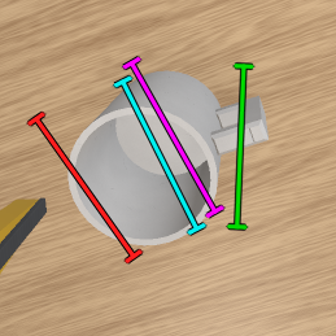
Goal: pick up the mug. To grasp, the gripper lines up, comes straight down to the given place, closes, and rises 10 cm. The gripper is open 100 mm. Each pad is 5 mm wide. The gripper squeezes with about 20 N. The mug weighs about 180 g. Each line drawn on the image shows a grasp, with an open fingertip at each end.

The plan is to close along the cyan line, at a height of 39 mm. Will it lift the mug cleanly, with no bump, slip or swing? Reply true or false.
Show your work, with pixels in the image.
Open fingertips: (122, 81) and (196, 228)
Way in: clear.
The fingers overlap it by 40 mm from their tips.
Width at the pads: 73 mm
Once gripped, the pads press on it head-on.
Weight: about 180 g
Center of mass: (168, 141), 7 mm horizontally from the middle of where it's gripped
The pads can hold that.
Answer: true
